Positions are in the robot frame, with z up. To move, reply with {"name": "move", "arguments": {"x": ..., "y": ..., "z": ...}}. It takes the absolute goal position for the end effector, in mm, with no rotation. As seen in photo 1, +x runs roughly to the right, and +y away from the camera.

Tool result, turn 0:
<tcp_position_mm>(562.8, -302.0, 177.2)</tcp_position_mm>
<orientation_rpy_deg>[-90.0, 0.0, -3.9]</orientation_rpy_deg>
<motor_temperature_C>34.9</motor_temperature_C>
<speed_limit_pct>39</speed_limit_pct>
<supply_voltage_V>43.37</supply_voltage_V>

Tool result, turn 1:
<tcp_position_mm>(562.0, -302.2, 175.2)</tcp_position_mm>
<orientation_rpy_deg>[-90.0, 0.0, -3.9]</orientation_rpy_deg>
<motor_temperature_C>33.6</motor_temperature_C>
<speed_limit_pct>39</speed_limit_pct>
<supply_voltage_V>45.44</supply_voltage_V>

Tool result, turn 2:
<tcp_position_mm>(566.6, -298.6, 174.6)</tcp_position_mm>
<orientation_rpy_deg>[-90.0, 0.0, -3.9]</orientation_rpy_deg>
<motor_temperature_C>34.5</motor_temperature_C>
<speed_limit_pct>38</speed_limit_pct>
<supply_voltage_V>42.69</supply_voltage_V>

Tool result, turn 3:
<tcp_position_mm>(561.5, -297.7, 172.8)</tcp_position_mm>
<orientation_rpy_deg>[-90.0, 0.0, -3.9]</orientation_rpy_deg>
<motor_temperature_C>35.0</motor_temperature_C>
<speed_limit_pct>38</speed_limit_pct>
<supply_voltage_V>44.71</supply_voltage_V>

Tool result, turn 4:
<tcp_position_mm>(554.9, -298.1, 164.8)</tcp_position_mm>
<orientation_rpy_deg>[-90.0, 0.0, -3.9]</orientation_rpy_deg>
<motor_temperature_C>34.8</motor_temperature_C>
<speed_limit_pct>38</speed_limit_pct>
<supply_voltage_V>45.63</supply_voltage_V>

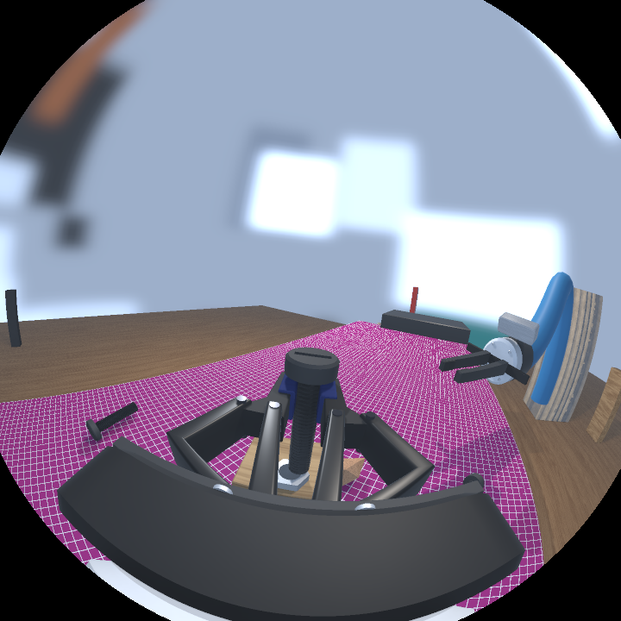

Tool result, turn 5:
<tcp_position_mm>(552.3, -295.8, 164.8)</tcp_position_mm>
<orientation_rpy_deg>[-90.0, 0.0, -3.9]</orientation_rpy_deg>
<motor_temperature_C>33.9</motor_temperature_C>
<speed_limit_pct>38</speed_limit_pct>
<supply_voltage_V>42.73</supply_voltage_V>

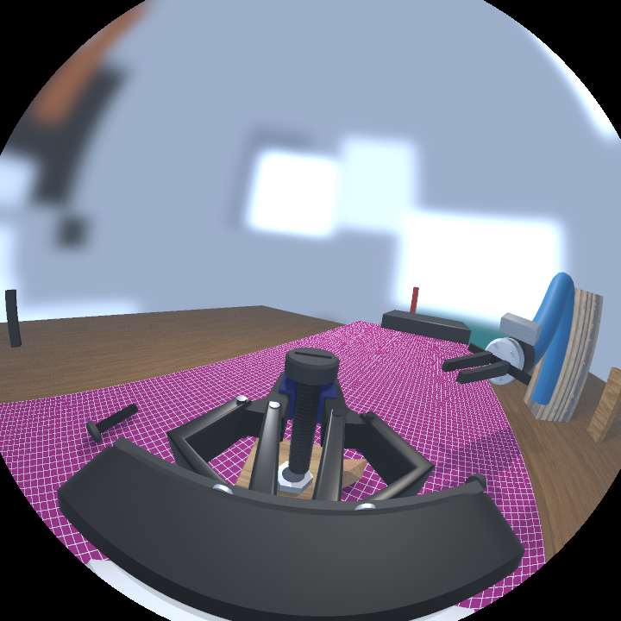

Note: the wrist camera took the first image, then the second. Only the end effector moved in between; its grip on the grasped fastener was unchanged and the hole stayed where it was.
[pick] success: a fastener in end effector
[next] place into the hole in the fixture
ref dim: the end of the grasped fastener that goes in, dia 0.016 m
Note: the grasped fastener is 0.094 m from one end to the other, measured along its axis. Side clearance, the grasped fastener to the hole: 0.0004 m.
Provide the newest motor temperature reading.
33.9 C
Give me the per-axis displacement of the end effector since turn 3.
(-9.2, 1.9, -8.0)
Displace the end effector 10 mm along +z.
{"name": "move", "arguments": {"x": 552.3, "y": -295.8, "z": 174.8}}
